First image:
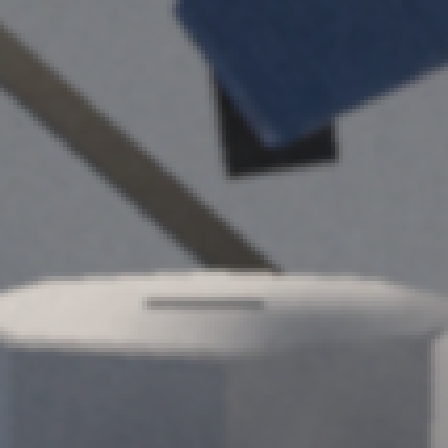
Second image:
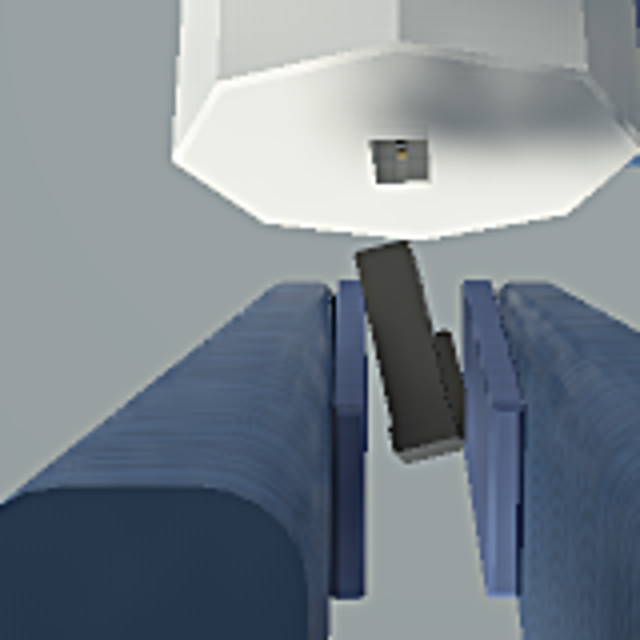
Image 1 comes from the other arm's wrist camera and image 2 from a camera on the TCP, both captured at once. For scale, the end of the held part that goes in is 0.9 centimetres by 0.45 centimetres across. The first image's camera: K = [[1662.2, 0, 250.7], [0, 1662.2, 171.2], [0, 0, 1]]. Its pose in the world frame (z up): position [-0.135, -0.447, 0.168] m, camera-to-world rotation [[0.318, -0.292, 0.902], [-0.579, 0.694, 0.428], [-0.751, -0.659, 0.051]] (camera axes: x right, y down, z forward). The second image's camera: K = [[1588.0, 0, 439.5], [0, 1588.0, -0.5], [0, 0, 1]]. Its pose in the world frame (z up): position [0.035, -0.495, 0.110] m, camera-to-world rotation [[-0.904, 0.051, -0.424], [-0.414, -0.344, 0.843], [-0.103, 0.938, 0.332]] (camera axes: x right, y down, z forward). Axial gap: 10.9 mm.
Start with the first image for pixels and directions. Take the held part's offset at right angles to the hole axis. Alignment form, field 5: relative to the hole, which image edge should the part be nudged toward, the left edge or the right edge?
Left edge
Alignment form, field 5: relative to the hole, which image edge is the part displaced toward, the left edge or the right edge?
Right edge
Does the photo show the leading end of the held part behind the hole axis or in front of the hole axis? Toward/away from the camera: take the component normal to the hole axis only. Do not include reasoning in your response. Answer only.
behind
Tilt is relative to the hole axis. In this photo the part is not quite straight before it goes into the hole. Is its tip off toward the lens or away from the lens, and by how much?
Away from the lens, 12.5°
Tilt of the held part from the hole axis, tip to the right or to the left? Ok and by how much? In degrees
7.3° right
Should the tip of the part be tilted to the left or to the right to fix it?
The tip should be tilted to the left.
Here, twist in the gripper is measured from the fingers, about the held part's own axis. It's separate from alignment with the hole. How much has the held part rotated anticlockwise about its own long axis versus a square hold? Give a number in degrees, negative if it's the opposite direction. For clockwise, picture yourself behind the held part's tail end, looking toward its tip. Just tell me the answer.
+6.5
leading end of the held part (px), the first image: (280, 165)
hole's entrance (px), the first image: (205, 303)
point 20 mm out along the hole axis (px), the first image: (205, 50)
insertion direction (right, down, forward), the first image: [0.00, 1.00, 0.07]
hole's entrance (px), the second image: (401, 162)
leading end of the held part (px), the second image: (386, 255)
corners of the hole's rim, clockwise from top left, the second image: (369, 140), (427, 138), (431, 182), (376, 183)
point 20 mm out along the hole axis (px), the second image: (403, 387)
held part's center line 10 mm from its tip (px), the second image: (414, 377)
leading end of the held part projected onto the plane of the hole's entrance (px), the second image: (385, 134)
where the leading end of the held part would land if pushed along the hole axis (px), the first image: (279, 301)
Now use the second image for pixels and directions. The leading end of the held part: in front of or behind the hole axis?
in front
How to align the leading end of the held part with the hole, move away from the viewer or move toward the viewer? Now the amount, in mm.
5.9 mm away
